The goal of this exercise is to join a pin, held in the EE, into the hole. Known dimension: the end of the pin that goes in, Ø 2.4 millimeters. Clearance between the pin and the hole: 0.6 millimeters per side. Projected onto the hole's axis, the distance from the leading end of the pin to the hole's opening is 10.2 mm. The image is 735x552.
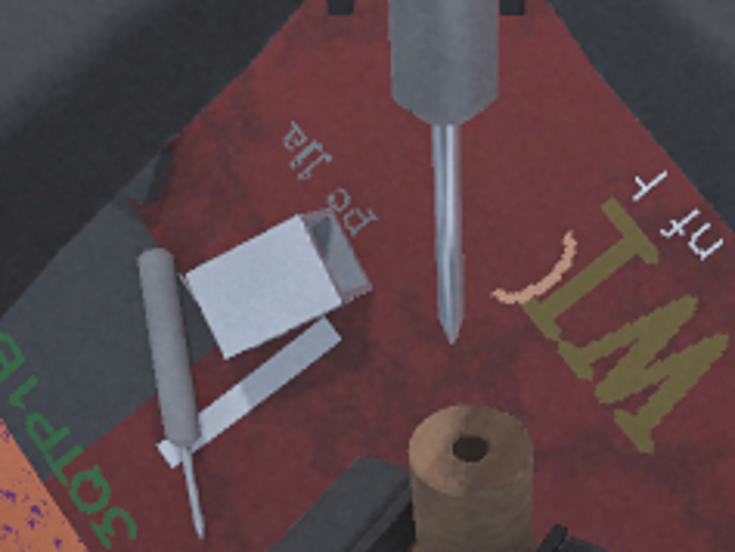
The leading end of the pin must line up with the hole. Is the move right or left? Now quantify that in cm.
right, 0.14 cm

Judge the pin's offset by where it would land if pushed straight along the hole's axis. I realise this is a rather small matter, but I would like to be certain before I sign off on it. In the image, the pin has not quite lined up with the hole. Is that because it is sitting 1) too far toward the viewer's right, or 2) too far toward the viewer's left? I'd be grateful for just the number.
2

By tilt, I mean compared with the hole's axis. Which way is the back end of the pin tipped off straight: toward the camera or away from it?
The back end is tipped away from the camera.

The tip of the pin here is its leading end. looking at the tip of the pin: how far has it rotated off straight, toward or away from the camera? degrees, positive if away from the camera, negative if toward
-7°

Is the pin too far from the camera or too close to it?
Too far from the camera, by 4.7 mm.

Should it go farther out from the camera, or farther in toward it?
Farther in toward the camera, 4.7 mm.
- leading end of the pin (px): (452, 343)
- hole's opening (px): (470, 446)
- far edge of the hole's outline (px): (470, 433)
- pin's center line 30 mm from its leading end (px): (444, 65)
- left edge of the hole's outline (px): (452, 447)
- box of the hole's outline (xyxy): [452, 433, 488, 460]
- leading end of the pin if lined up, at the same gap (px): (468, 378)
